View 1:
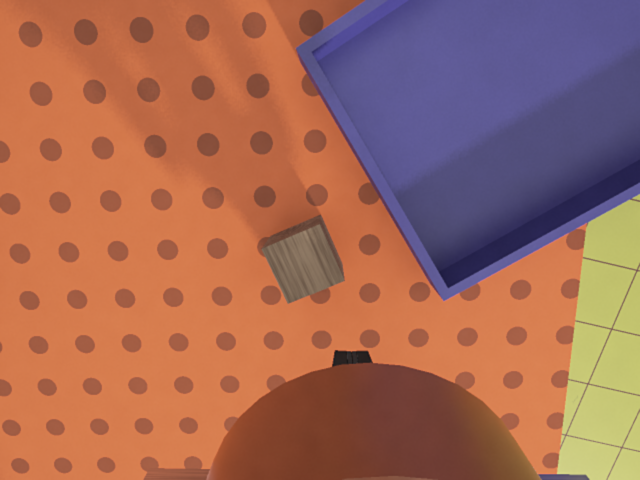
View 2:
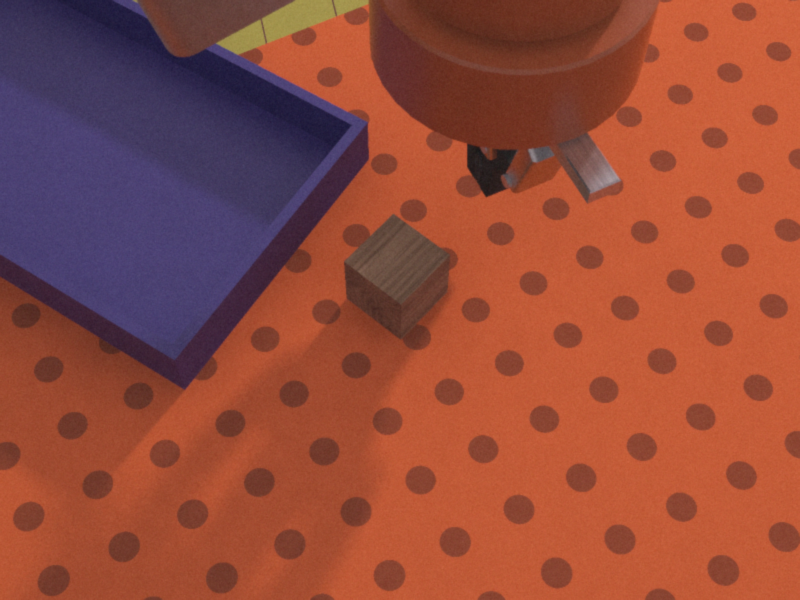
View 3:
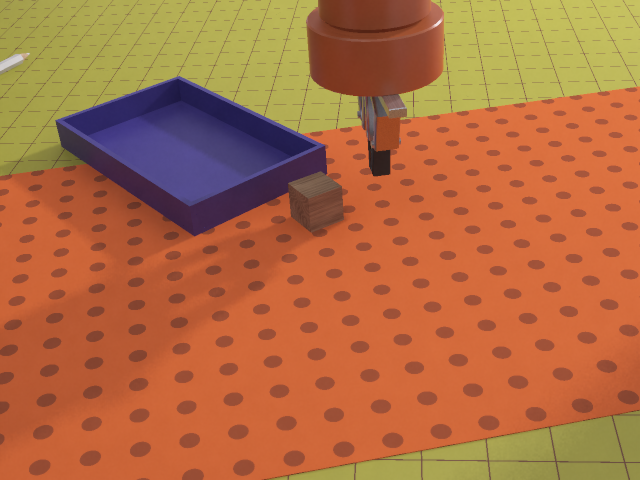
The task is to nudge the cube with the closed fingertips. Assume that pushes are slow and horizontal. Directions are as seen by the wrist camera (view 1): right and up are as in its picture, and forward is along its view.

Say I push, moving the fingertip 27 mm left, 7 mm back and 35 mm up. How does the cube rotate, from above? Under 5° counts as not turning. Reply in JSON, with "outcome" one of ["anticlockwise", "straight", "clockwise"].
{"outcome": "clockwise"}

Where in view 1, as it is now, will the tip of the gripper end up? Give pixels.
(287, 282)

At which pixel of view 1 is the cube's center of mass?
(305, 256)

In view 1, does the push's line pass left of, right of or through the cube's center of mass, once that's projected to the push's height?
Left of it

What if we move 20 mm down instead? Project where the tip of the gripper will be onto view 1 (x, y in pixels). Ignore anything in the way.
(351, 408)
